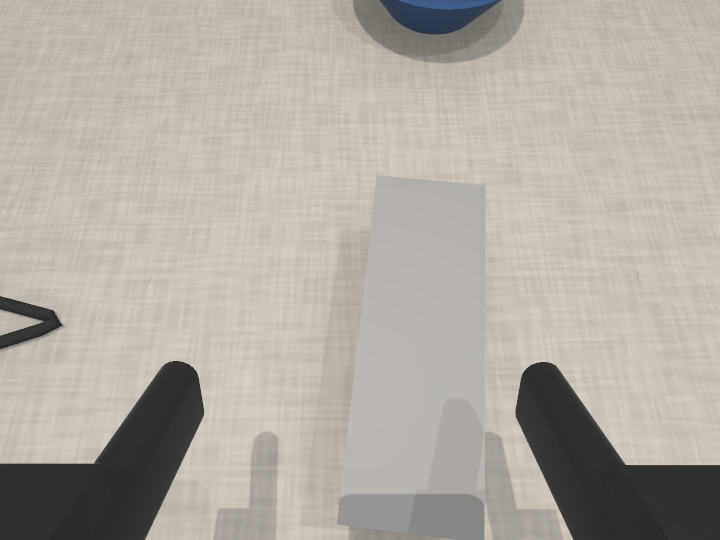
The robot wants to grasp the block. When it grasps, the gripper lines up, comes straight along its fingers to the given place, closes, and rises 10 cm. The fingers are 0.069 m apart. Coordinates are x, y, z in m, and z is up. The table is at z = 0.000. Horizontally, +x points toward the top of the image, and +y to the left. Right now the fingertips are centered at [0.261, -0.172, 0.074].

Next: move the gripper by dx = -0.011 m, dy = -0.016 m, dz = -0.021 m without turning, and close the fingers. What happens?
The fingers miss it, and close on air.

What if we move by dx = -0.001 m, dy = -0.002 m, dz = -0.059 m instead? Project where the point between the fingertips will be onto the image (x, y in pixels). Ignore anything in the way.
[365, 413]
